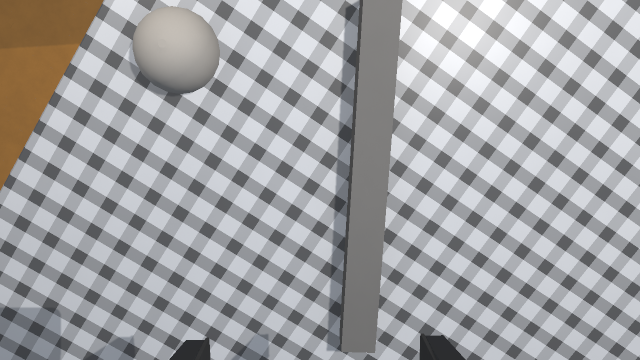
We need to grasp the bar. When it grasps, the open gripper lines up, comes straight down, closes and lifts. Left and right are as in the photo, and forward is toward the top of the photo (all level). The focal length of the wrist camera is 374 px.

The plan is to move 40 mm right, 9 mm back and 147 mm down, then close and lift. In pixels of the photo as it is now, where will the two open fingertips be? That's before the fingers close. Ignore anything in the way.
(315, 246) and (416, 245)

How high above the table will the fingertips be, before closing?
5 mm

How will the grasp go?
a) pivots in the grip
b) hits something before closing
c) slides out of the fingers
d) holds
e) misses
d

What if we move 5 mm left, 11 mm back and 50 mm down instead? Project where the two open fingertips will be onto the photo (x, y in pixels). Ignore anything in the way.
(227, 314) and (380, 311)

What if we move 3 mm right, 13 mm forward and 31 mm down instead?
(235, 287) and (408, 284)

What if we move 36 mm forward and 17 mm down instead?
(217, 248) and (411, 245)

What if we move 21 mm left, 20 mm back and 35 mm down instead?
(188, 348) and (353, 345)

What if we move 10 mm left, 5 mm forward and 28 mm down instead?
(205, 307) and (380, 303)

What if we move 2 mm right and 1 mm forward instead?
(216, 354) and (425, 350)
